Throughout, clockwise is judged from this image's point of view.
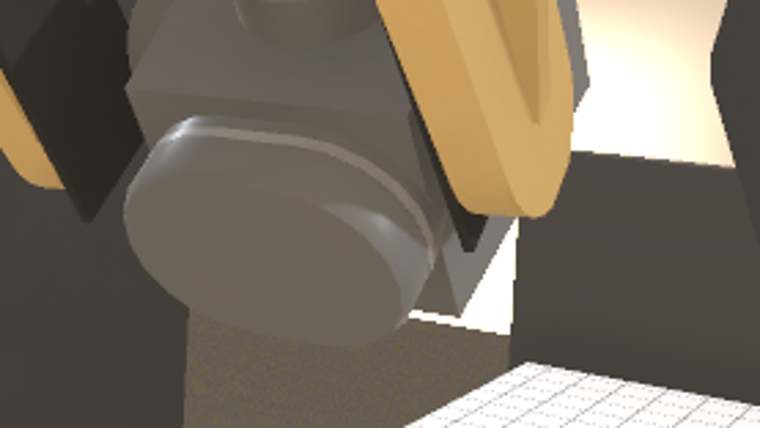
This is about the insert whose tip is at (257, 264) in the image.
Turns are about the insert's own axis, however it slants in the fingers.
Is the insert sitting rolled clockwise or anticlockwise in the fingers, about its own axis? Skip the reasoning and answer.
clockwise
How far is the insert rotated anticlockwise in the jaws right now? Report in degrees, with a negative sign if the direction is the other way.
-4
